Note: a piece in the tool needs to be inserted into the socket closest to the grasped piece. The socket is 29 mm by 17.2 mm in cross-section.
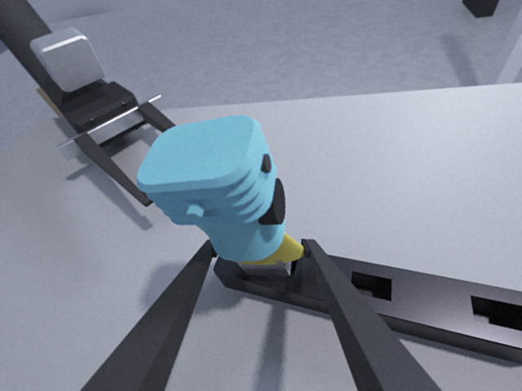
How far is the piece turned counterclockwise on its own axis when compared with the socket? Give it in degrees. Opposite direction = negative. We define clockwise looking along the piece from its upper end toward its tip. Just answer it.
9
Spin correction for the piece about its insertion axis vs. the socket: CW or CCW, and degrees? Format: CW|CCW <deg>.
CW 9
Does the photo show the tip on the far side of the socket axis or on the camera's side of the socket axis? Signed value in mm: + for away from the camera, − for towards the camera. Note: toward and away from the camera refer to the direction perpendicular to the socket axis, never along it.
-1.2
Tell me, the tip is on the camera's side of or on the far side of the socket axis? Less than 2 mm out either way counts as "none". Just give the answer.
none
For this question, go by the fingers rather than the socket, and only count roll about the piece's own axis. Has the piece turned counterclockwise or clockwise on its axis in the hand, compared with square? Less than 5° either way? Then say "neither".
clockwise
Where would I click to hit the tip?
(270, 265)
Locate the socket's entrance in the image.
(271, 264)
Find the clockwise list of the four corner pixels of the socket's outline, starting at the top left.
(253, 246), (298, 255), (292, 283), (244, 272)
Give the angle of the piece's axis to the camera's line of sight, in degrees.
29°
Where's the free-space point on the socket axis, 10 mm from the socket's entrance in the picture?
(269, 256)
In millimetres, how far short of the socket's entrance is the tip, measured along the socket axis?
1.7 mm
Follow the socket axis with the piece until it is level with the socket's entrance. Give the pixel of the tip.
(270, 266)
